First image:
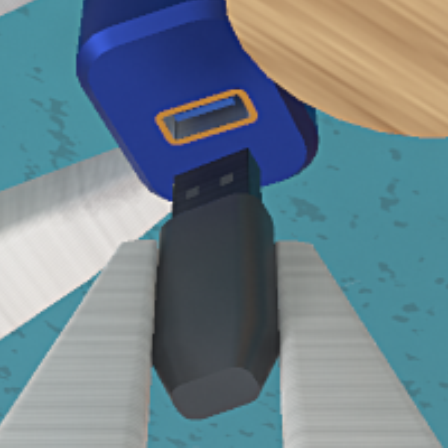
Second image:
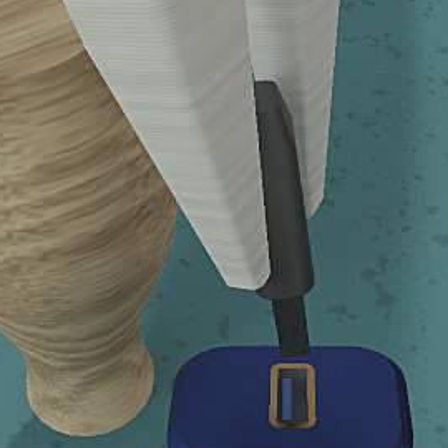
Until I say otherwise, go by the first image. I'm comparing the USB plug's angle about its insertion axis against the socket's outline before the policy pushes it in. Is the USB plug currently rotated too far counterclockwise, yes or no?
Yes.
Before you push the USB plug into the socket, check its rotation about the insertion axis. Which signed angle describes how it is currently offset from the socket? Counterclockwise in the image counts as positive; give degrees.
+3°
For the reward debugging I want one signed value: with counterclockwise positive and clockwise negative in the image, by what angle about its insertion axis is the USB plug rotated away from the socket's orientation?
3°
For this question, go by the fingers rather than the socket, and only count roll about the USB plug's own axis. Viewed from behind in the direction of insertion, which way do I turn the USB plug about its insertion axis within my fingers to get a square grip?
Clockwise
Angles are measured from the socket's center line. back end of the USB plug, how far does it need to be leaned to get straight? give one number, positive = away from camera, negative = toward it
+8°
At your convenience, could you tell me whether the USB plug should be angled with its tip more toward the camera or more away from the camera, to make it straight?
Toward
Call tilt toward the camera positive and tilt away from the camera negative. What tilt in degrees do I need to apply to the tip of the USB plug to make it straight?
+8°
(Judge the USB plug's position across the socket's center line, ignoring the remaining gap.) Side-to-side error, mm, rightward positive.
1.5 mm
